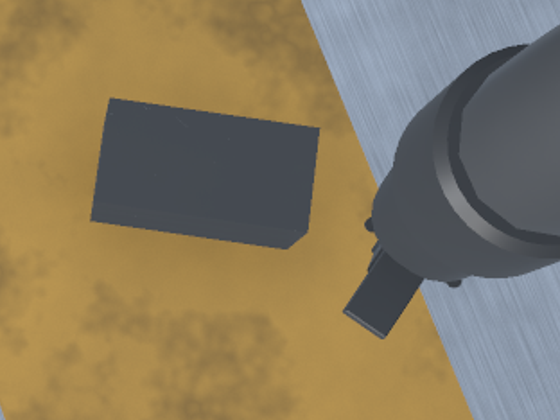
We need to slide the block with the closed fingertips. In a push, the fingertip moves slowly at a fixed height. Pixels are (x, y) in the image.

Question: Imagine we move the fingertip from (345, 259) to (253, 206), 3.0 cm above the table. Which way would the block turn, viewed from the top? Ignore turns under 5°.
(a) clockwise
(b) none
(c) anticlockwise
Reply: b
